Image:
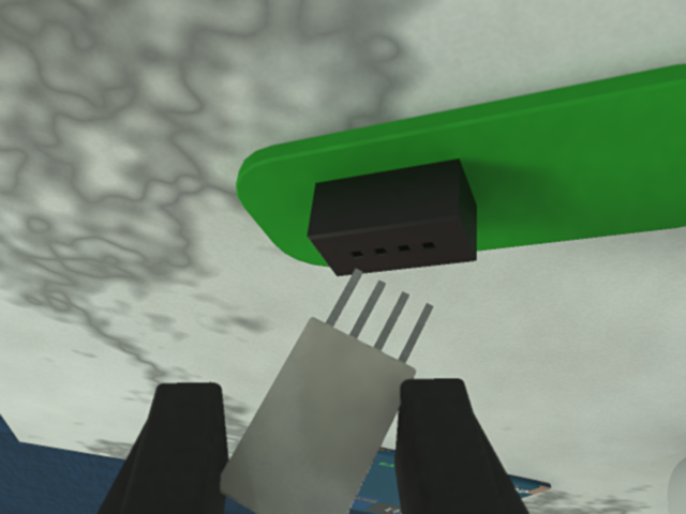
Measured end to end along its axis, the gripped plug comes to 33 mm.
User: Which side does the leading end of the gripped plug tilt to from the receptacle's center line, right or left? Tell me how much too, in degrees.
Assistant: 22 deg right
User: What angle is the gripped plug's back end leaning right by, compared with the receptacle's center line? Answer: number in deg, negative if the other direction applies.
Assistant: -22
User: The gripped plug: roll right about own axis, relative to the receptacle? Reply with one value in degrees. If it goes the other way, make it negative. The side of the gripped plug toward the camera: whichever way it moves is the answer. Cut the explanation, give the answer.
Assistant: 24
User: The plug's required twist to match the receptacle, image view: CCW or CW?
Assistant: CCW
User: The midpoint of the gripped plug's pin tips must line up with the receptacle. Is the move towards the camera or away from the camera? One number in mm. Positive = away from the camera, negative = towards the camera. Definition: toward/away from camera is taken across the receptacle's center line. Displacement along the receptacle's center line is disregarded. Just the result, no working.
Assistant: 1.0
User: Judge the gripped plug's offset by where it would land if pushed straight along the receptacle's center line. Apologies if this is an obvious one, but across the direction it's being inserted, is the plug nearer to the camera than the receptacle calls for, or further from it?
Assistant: nearer
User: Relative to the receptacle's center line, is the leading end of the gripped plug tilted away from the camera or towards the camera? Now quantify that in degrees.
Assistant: 9 deg towards
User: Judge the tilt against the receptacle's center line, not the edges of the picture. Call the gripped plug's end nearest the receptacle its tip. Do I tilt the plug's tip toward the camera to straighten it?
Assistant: No.
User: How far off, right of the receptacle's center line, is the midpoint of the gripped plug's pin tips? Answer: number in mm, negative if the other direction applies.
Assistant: 0.7
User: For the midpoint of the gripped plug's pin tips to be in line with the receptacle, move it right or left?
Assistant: left
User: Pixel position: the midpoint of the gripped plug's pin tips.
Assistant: (393, 288)
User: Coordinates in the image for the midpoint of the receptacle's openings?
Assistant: (391, 250)
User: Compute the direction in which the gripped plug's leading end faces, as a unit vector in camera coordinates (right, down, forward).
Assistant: [0.47, -0.82, 0.34]
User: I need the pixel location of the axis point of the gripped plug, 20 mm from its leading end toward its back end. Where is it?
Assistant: (322, 423)
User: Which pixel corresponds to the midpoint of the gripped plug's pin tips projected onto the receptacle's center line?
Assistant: (388, 291)
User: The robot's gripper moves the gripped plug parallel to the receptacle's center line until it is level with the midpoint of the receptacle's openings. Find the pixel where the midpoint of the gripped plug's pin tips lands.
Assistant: (397, 247)
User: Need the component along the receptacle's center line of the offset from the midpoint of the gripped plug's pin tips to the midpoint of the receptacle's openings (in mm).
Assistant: 6.6
